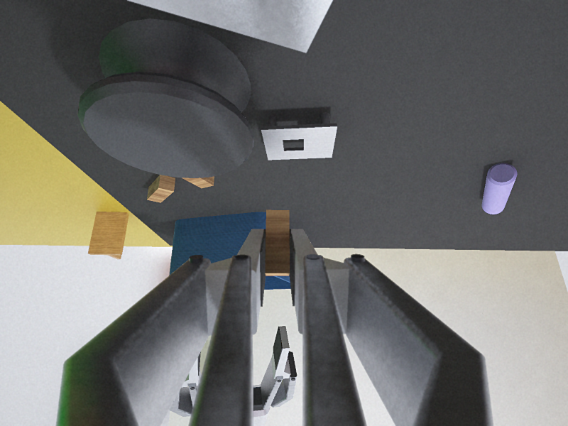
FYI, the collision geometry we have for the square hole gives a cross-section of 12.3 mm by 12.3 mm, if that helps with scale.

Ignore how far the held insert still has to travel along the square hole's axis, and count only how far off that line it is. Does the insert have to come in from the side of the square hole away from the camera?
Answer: No
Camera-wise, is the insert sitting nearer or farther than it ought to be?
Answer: nearer
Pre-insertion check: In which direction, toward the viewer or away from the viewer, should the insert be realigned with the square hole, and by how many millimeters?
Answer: Away from the viewer, 2.3 mm
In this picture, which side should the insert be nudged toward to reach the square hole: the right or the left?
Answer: It should be nudged toward the right.
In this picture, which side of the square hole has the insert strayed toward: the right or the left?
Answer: It has strayed toward the left.
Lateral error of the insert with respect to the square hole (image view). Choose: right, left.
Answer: Left
